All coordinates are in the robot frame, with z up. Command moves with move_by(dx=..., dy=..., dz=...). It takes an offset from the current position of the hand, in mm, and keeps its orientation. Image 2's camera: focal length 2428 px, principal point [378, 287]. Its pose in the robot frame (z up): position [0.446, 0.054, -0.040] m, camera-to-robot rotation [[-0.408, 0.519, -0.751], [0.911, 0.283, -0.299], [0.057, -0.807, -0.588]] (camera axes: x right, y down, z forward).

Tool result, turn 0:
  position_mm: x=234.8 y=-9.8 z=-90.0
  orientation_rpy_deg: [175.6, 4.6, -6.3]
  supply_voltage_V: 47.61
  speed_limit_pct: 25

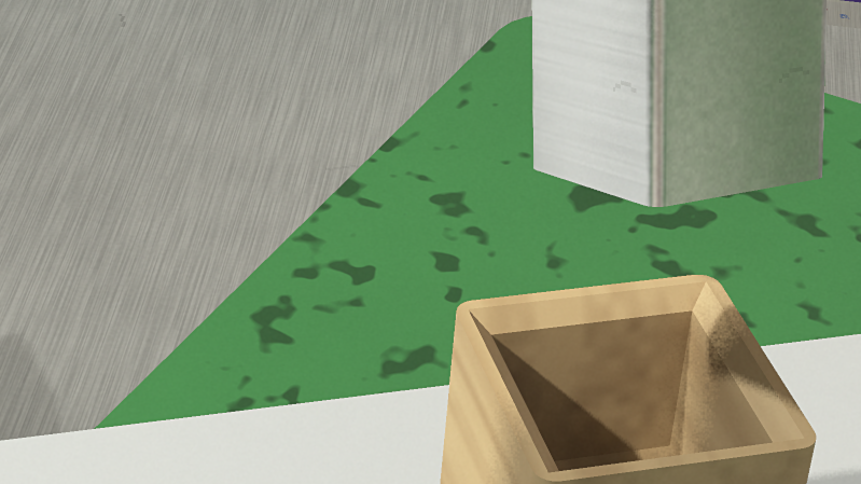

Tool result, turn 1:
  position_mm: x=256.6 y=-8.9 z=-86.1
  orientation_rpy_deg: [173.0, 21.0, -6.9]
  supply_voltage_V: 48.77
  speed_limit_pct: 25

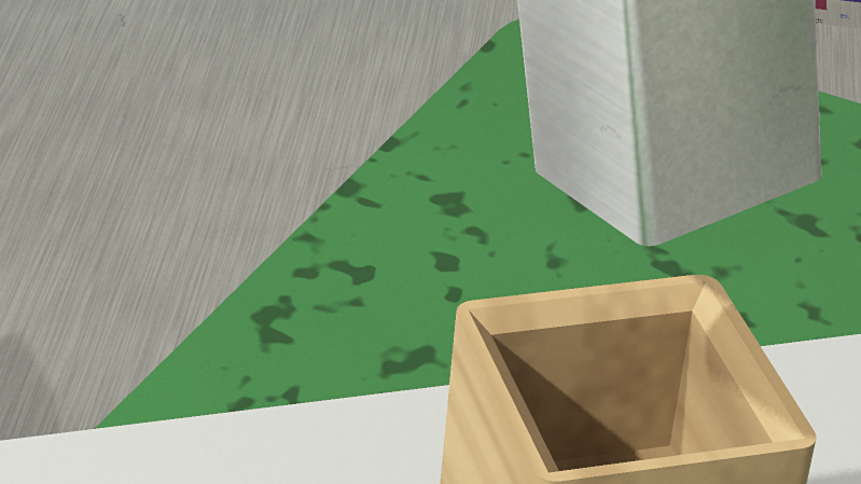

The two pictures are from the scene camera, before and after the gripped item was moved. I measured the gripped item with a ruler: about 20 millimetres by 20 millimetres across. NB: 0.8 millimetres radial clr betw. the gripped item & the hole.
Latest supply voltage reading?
48.77 V
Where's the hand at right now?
x=256.6 y=-8.9 z=-86.1
